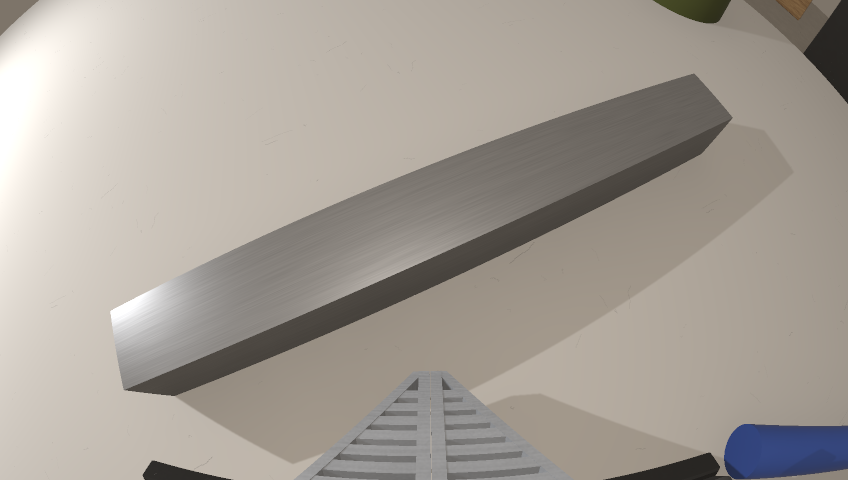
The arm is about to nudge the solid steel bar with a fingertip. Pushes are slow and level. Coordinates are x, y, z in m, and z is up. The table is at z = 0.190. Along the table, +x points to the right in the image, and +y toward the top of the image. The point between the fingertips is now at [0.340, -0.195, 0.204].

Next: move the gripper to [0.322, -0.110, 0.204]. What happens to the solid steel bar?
It slides, and turns clockwise by about 25° (seen from above).
